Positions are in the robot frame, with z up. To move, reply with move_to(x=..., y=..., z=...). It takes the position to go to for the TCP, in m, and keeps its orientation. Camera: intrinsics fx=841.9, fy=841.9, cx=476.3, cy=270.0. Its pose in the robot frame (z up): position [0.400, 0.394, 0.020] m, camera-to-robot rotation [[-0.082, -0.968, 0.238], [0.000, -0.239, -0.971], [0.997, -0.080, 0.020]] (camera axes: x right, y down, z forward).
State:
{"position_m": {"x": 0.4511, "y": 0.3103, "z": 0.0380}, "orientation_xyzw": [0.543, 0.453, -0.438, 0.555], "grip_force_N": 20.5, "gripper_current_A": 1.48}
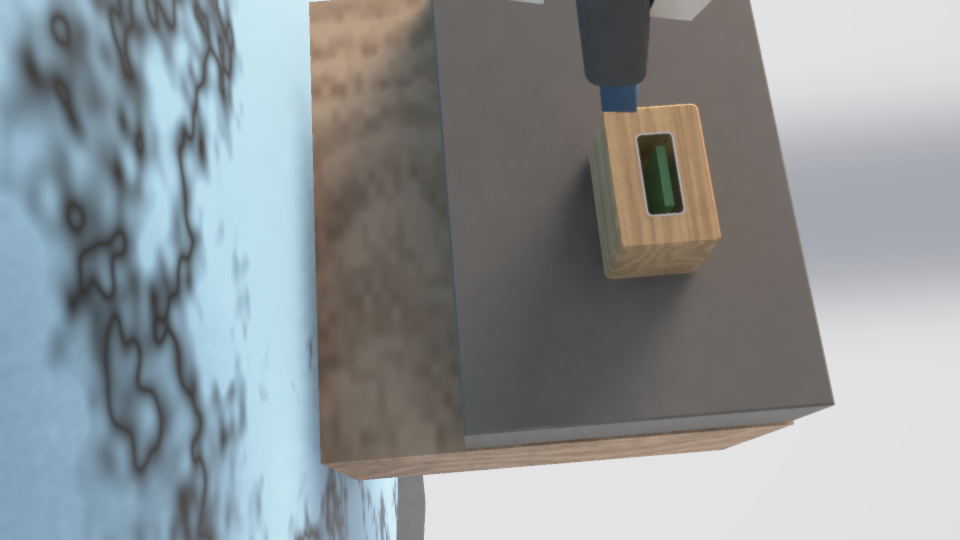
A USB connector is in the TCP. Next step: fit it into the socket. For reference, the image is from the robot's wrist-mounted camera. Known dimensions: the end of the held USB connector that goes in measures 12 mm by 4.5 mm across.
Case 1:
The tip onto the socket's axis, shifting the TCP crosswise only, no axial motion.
move_to(x=0.4432, y=0.3108, z=0.0450)
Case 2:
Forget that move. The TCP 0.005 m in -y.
move_to(x=0.4511, y=0.3053, z=0.0380)
